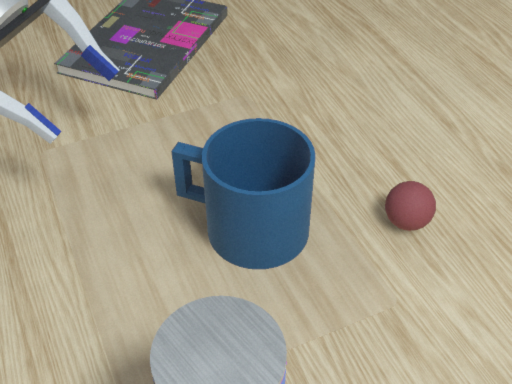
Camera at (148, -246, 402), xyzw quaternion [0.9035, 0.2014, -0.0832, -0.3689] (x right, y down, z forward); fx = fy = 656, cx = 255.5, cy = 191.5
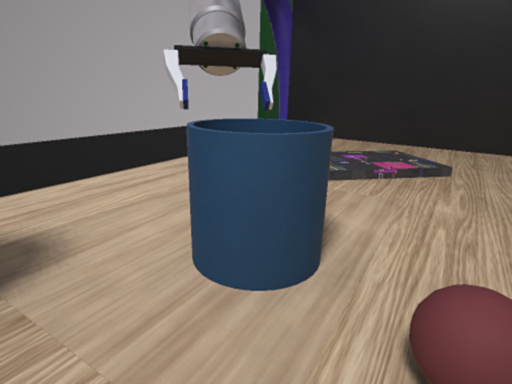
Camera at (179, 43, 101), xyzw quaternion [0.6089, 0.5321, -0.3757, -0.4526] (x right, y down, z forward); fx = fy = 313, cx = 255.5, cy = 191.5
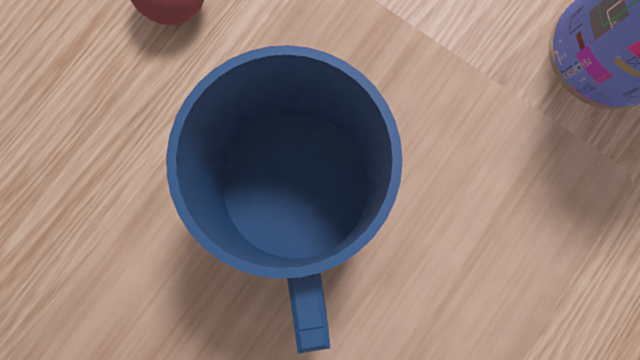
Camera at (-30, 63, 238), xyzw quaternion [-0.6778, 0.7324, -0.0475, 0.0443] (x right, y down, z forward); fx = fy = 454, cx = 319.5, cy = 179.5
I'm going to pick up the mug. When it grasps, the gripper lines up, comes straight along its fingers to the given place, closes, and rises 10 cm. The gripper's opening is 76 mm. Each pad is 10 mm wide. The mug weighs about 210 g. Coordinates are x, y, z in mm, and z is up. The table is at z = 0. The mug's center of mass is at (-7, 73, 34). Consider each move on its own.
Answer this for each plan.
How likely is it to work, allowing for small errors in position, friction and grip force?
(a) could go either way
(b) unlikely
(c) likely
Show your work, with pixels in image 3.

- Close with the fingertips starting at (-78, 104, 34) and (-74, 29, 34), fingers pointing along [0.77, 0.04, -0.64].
Open fingertips: (232, 358) and (406, 335)
Their height above the table: 34 mm
Way in: clear.
Between the pads: nothing. They close 5 mm short of it.
Answer: b

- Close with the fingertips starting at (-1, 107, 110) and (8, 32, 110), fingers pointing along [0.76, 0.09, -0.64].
Open fingertips: (157, 147) and (415, 98)
Their height above the table: 110 mm
Way in: clear.
Between the pads: nothing. They close 33 mm to the side of it.
Answer: b

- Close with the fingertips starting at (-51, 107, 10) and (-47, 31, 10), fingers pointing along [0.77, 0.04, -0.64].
Open fingertips: (232, 289) and (386, 269)
Their height above the table: 10 mm
Way in: clear.
The fingers overlap it by 30 mm from their tips.
Width at the pads: 12 mm
Once gripped, the pads press on it head-on.
Weight: about 210 g
Center of mass: (294, 189)
The pads can hold that.
Answer: c

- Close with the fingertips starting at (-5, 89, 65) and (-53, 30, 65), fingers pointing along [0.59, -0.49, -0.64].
Open fingertips: (247, 179) and (411, 295)
Their height above the table: 65 mm
Way in: a finger hits the mug at (192, 235).
Answer: b

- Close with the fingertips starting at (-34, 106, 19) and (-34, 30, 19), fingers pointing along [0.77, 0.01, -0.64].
Open fingertips: (231, 255) and (389, 242)
Their height above the table: 19 mm
Way in: clear.
The fingers overlap it by 51 mm from their tips.
Width at the pads: 49 mm
Once gripped, the pads press on it head-on.
Weight: about 210 g
Center of mass: (294, 189)
The pads can hold that.
Answer: c
